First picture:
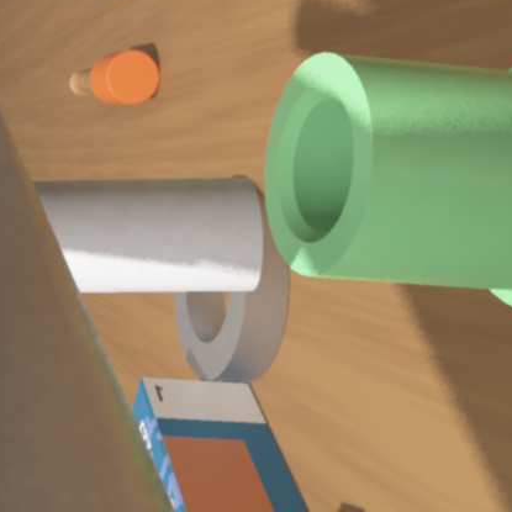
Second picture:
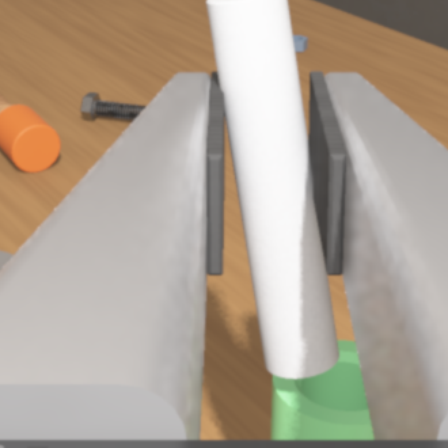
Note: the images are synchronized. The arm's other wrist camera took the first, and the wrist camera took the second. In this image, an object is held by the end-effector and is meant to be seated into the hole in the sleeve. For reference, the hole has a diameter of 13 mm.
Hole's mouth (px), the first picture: (312, 164)
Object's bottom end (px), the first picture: (248, 233)
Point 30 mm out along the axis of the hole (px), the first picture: (8, 138)
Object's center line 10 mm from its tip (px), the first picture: (144, 235)
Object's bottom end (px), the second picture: (302, 358)
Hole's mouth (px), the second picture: (344, 379)
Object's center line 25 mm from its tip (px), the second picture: (277, 199)
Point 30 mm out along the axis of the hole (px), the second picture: (354, 198)
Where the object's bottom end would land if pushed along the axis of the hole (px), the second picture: (300, 390)
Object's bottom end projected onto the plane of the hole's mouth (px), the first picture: (301, 237)
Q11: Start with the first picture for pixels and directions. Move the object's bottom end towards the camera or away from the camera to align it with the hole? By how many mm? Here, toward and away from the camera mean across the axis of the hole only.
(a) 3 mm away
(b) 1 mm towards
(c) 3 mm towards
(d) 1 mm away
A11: b
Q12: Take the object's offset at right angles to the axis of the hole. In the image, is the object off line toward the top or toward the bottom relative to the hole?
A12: Toward the bottom
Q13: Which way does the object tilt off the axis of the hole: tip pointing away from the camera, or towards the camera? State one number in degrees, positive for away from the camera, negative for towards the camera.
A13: -10
